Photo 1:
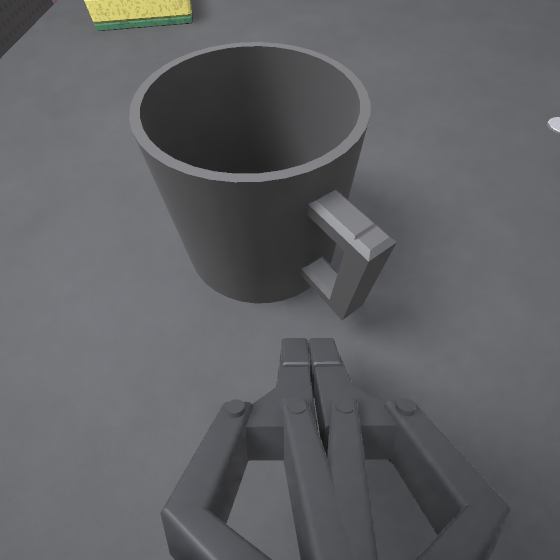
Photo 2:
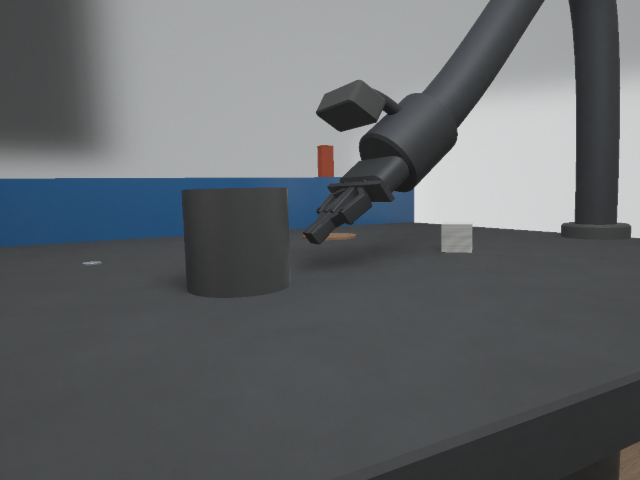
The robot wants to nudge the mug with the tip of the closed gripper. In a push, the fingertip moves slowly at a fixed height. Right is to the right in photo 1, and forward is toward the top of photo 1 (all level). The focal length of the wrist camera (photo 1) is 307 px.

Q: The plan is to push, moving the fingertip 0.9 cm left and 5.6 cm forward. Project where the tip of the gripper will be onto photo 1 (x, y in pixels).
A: (281, 232)

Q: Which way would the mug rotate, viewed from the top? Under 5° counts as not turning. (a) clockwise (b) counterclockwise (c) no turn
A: c
